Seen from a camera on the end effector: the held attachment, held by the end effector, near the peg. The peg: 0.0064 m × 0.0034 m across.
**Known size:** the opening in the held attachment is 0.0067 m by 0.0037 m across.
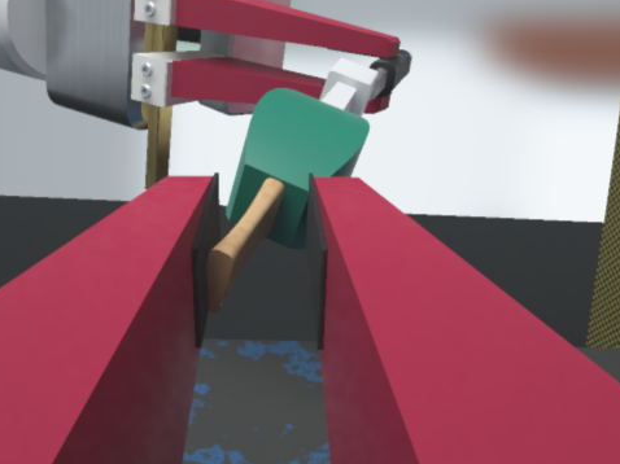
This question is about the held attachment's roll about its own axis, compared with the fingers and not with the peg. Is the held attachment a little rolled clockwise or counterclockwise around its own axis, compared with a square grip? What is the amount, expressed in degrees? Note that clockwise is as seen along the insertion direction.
clockwise, 15°
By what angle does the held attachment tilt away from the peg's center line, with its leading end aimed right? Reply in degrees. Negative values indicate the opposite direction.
1
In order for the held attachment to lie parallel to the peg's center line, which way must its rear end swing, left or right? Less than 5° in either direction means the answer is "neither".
neither
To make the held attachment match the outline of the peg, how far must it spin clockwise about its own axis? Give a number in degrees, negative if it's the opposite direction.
-12
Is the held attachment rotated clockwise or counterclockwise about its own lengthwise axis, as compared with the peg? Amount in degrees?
clockwise, 12°
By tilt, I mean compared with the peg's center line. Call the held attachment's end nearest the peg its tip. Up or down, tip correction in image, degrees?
Down 11°
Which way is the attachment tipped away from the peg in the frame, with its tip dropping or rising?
rising
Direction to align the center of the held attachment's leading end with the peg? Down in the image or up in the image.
down
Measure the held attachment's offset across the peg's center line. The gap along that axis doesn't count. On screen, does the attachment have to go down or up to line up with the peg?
Down
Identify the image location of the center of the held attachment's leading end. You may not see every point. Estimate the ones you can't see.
(351, 89)
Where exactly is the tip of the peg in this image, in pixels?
(368, 88)
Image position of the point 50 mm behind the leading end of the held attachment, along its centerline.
(270, 202)
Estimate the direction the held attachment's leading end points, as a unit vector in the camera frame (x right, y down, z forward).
[0.35, -0.41, 0.84]
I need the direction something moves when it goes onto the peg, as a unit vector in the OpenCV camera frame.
[0.34, -0.23, 0.91]
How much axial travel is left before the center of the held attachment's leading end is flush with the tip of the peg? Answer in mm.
Can't tell exactly when looking along the axis: about 22 to 38 mm. A look from the side would help.
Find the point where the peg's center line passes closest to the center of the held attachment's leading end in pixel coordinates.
(349, 104)
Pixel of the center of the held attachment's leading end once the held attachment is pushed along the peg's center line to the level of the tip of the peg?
(370, 75)
